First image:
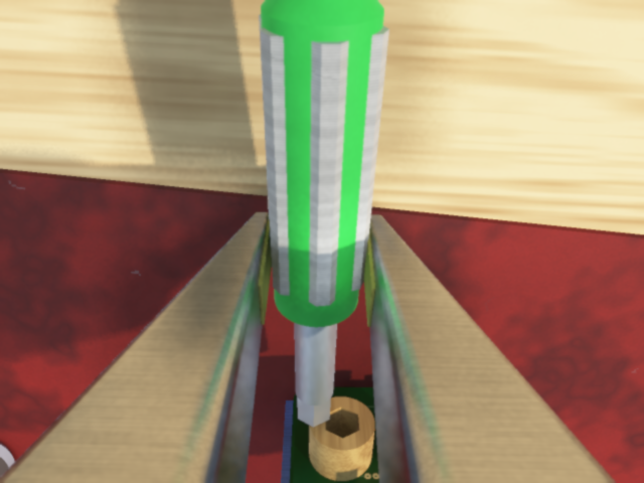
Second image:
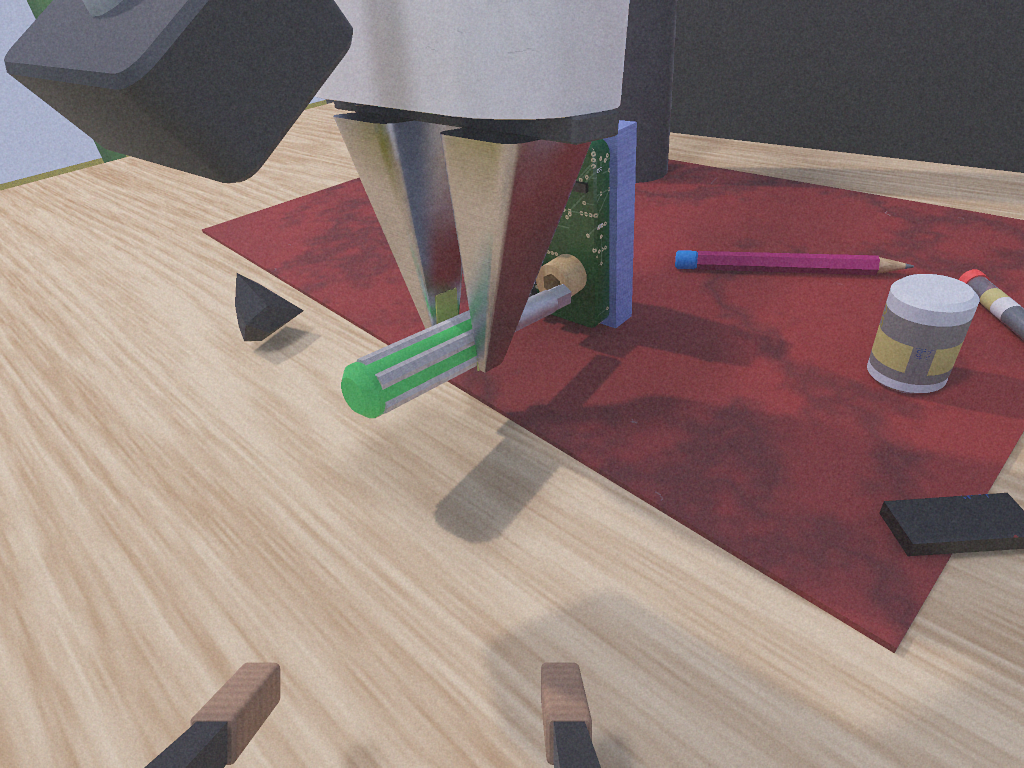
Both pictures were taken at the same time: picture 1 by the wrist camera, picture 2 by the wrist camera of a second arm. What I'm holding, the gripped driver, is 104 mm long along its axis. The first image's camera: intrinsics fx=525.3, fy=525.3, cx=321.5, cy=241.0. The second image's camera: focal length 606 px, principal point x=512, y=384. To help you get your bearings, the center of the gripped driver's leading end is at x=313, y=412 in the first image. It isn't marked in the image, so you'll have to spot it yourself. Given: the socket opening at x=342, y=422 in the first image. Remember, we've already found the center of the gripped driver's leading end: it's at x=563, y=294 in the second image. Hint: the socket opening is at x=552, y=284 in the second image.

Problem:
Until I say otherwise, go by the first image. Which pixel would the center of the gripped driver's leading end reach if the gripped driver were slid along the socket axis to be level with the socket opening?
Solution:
x=313, y=417

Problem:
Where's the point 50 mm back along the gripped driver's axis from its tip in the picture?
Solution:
x=316, y=271

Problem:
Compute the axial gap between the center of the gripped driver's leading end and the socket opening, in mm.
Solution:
1.9 mm

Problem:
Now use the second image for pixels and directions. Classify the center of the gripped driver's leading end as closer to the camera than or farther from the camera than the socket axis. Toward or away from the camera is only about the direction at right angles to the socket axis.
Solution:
closer

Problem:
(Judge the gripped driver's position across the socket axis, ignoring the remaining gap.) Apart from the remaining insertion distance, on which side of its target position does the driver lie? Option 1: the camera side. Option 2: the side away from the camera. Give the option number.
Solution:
1

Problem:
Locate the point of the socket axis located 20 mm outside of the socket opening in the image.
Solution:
x=521, y=304

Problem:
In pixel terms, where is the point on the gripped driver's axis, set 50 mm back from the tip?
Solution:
x=478, y=335

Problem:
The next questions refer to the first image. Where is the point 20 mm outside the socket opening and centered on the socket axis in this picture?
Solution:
x=345, y=366

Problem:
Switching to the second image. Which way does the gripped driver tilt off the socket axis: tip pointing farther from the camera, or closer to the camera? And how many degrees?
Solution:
farther, 5°

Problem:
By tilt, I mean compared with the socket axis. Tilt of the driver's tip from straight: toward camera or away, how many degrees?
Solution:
Away, 5°

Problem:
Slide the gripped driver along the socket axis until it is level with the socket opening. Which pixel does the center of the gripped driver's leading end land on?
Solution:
x=566, y=292

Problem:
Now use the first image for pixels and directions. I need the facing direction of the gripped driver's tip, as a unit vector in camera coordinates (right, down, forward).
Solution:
[-0.02, 0.78, 0.63]

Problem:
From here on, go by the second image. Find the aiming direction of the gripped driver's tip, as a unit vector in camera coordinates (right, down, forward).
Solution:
[0.66, -0.39, 0.64]

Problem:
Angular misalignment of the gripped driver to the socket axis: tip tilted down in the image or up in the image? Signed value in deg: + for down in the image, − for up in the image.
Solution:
6

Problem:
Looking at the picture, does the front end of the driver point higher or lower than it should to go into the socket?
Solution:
lower

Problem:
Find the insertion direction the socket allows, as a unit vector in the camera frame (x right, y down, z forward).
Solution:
[0.65, -0.49, 0.57]

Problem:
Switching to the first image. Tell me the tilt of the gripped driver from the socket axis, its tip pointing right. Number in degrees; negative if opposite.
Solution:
0

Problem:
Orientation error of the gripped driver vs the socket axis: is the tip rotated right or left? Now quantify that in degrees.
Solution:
0°
